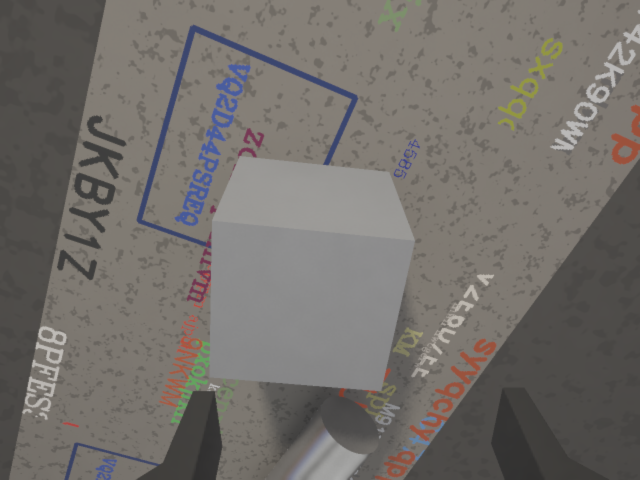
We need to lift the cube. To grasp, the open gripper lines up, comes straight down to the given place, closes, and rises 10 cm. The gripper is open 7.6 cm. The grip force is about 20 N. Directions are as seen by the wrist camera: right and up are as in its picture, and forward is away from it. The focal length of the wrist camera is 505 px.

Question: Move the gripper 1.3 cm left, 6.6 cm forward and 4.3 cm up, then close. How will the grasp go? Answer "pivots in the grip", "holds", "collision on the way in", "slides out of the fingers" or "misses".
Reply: holds

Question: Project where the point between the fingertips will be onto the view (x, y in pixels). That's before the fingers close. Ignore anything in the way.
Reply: (314, 254)

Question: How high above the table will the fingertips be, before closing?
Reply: 2.0 cm
